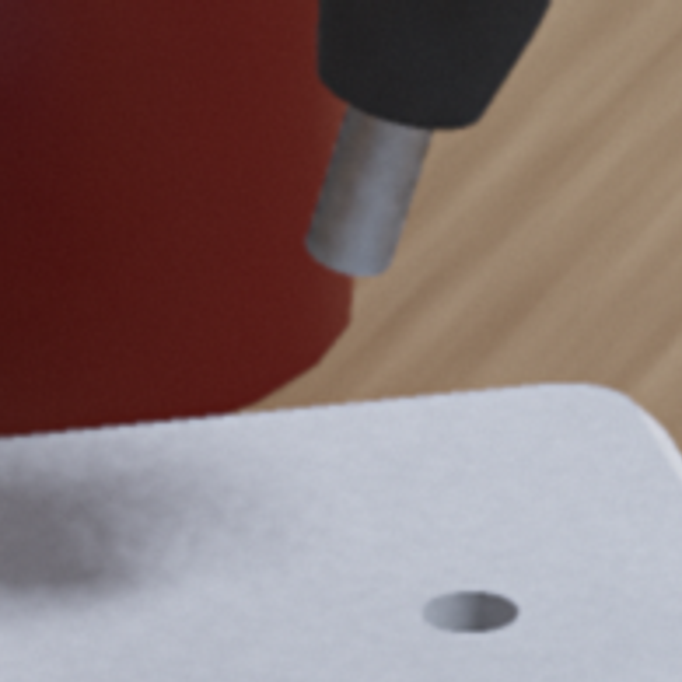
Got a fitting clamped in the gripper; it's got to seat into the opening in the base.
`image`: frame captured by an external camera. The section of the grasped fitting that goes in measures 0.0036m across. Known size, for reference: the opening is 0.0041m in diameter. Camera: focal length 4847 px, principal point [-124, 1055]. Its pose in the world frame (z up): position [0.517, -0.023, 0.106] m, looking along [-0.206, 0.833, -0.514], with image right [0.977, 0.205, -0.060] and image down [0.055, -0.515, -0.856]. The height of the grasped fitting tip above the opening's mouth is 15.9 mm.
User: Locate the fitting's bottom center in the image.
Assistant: [347, 255]
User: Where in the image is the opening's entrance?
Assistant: [470, 612]
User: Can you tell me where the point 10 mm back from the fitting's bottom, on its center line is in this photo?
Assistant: [419, 28]
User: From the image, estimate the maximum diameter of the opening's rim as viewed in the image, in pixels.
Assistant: 98
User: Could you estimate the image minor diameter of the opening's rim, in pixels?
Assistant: 43
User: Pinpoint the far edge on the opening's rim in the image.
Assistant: [469, 590]
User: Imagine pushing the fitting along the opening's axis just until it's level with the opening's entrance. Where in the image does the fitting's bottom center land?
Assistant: [351, 612]
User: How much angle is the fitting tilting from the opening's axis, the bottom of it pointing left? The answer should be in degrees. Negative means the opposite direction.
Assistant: +17
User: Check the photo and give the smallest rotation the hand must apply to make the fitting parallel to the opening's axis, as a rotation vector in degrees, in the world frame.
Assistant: [-2, -17, 0]
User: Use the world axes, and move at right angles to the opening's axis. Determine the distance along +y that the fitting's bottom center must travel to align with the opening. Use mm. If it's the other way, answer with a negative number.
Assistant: +0.4
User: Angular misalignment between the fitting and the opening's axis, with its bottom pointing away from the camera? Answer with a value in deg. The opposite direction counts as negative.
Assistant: +4
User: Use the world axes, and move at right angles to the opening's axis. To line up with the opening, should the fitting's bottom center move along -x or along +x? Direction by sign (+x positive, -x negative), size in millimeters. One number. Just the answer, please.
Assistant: +4.9
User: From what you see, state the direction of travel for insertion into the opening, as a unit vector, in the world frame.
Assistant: [0.00, 0.00, -1.00]
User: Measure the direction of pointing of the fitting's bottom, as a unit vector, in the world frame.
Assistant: [-0.29, 0.03, -0.96]
